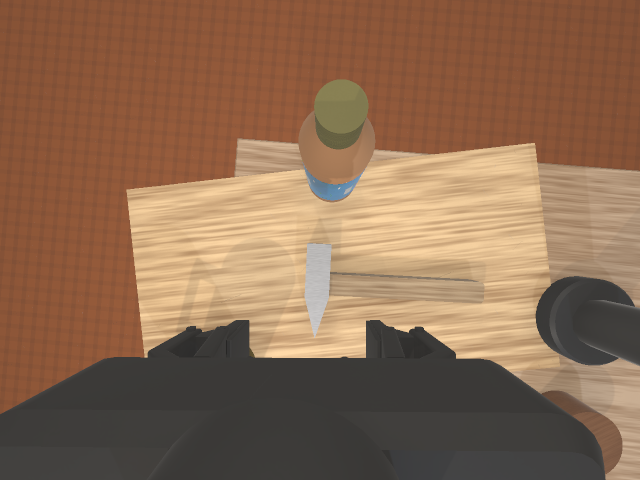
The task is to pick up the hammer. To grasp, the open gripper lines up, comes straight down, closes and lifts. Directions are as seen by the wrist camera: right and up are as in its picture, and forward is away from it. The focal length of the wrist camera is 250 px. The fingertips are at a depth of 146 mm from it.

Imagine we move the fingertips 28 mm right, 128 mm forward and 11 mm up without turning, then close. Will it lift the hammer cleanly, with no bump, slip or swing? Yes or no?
No
